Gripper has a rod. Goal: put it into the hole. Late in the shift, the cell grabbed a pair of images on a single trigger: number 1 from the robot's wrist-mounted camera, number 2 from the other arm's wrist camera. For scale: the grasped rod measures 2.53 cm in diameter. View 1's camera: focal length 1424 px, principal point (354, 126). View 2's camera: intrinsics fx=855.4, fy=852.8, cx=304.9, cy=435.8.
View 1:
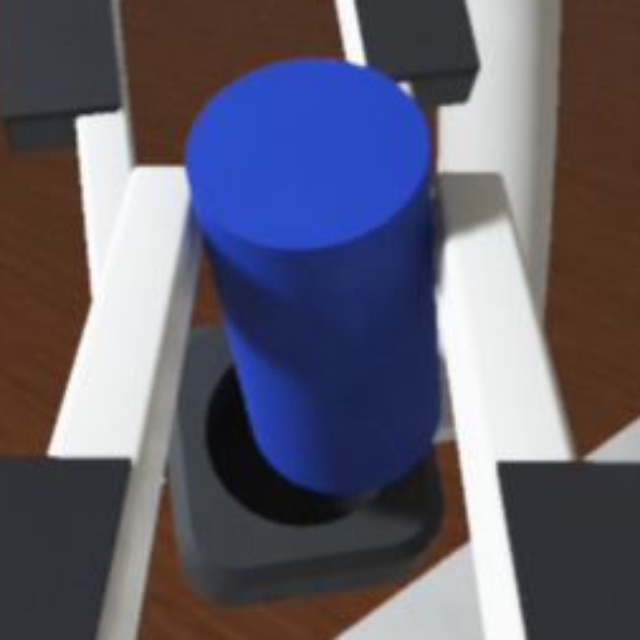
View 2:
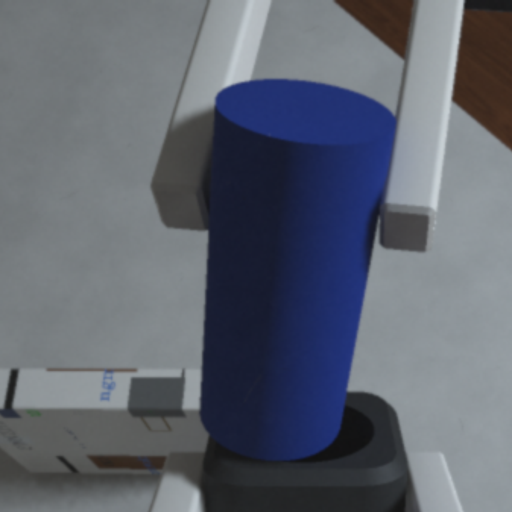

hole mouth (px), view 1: (302, 427)
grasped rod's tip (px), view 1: (345, 404)
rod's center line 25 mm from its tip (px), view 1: (330, 301)
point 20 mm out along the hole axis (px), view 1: (311, 380)
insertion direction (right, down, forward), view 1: [-0.08, 0.48, 0.88]
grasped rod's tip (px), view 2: (270, 413)
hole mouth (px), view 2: (302, 428)
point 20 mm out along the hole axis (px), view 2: (302, 324)
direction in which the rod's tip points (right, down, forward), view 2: [-0.12, 0.77, 0.63]
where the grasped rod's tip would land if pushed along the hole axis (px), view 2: (270, 431)
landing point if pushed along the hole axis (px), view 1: (343, 412)
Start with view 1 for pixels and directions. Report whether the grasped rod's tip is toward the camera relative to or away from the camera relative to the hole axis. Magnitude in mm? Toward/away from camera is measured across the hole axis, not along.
3.3 mm away
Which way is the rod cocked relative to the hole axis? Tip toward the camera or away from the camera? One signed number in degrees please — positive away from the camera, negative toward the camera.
-9
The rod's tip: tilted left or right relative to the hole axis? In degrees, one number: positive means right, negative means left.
11
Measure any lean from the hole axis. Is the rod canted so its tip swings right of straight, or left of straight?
Right
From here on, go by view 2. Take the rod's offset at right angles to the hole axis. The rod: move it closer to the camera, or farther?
Farther
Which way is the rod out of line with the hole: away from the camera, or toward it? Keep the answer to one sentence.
It is out of line toward the camera.
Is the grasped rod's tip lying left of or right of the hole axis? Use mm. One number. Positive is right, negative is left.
-5.8
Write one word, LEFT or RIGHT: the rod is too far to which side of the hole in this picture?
LEFT
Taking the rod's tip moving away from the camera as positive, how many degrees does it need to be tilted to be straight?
-13°
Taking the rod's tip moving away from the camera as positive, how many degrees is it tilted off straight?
13°
